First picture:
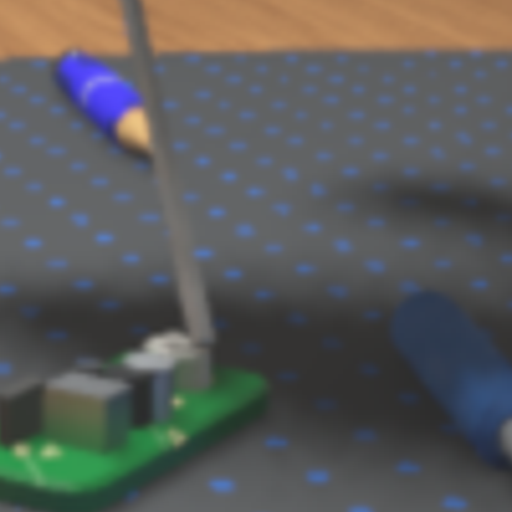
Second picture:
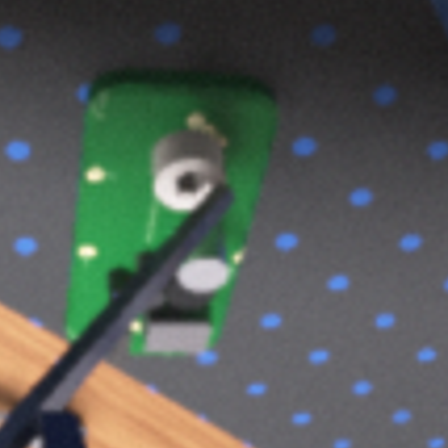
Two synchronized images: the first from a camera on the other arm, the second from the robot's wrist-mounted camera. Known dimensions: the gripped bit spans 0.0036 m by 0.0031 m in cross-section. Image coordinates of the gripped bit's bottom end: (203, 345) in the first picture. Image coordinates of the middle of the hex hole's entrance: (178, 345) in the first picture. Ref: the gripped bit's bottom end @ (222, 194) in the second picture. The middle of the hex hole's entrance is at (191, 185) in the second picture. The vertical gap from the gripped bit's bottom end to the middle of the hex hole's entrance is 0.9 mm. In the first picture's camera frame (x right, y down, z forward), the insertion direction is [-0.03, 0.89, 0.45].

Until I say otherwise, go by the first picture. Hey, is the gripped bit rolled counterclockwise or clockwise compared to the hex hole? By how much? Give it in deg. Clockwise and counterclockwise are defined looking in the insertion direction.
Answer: Can't tell exactly from this view: probably between 12.0° clockwise and 34.0° counterclockwise. I'd look again from closer, or from another side.

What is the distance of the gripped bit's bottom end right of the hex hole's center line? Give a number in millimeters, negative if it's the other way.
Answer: 3.3

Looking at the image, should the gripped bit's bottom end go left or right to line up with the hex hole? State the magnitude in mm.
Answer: Left, 3.3 mm

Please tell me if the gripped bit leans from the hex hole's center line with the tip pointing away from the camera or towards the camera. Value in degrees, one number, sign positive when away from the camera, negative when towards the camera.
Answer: -31.4

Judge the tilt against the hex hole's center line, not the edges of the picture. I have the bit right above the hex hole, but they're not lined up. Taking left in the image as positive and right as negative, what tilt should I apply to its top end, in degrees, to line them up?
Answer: -13.8°

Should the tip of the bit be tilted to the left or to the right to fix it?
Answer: The tip should be tilted to the left.

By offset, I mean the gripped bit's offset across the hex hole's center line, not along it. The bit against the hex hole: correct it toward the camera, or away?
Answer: away

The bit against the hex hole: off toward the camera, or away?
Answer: toward the camera
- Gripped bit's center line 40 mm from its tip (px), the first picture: (146, 73)
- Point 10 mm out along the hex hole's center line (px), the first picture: (181, 275)
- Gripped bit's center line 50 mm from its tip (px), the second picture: (52, 391)
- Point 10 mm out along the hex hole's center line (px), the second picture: (199, 246)
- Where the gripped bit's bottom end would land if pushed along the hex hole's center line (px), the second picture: (222, 189)
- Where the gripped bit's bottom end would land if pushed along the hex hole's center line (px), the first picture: (202, 351)
